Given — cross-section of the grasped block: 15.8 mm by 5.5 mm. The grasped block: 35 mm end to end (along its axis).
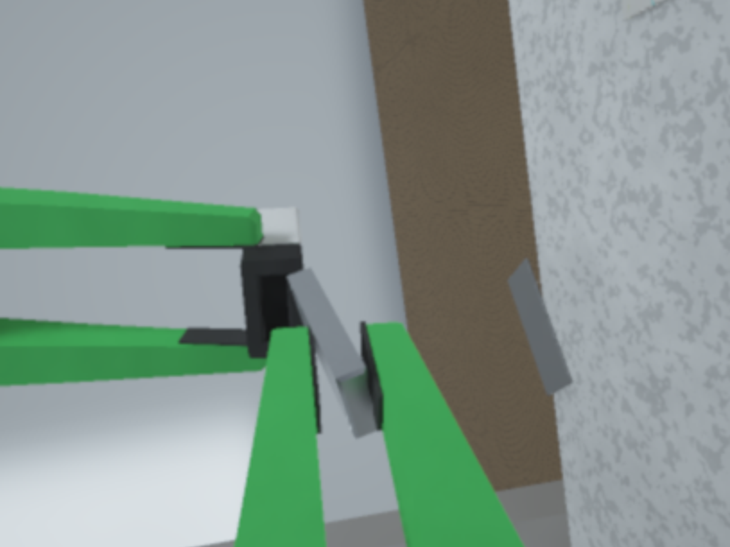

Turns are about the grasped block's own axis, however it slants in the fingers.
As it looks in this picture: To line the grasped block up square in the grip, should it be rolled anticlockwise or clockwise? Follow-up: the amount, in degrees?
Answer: Clockwise, 12.8°

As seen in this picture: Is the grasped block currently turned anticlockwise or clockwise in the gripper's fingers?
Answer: Anticlockwise

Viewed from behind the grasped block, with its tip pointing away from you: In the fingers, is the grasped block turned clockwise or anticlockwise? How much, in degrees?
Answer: Anticlockwise, 12.8°
